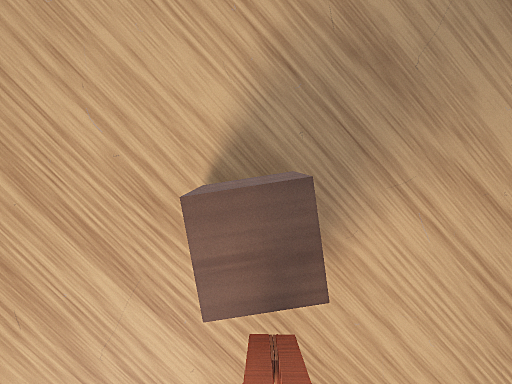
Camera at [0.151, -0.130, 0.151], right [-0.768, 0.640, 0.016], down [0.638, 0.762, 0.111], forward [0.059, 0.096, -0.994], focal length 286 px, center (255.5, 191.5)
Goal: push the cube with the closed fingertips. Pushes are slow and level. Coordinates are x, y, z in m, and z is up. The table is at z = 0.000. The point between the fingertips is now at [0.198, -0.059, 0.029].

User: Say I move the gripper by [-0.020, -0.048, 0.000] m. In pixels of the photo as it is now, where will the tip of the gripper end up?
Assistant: [237, 238]

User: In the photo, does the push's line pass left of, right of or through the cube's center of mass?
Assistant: Left of it

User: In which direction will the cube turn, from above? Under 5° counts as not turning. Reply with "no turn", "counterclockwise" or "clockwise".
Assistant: clockwise
